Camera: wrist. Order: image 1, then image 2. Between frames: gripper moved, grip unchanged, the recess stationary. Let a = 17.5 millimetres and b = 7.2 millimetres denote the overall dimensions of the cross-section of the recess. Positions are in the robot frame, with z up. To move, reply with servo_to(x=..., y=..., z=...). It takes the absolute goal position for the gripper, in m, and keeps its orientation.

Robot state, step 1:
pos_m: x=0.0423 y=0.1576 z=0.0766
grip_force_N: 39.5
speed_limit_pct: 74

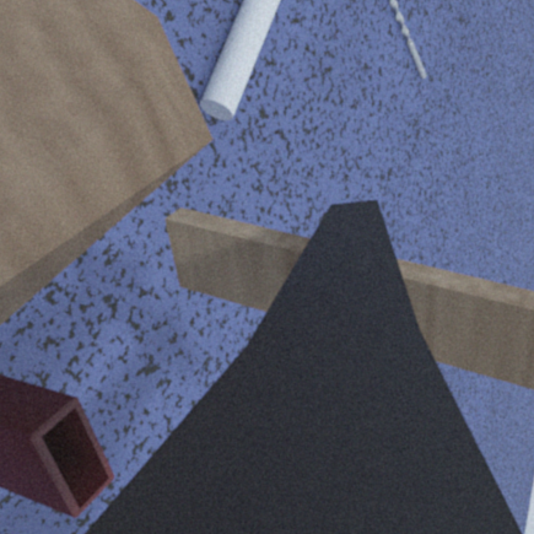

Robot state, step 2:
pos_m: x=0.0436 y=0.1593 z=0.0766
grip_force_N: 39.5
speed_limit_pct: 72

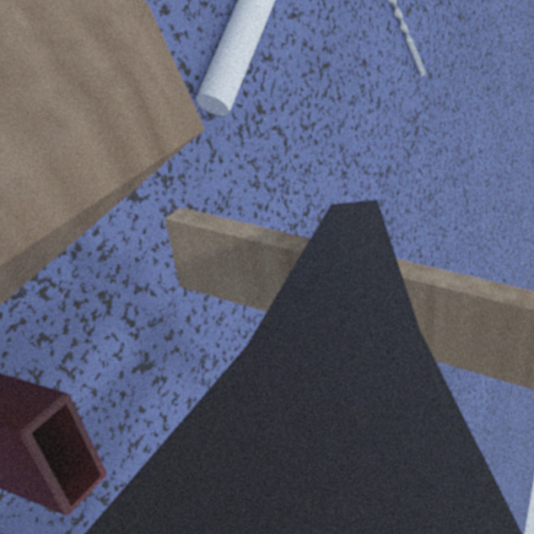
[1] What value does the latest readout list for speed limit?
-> 72%
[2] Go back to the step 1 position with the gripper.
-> servo_to(x=0.0423, y=0.1576, z=0.0766)
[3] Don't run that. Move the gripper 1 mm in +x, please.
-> servo_to(x=0.0446, y=0.1593, z=0.0766)
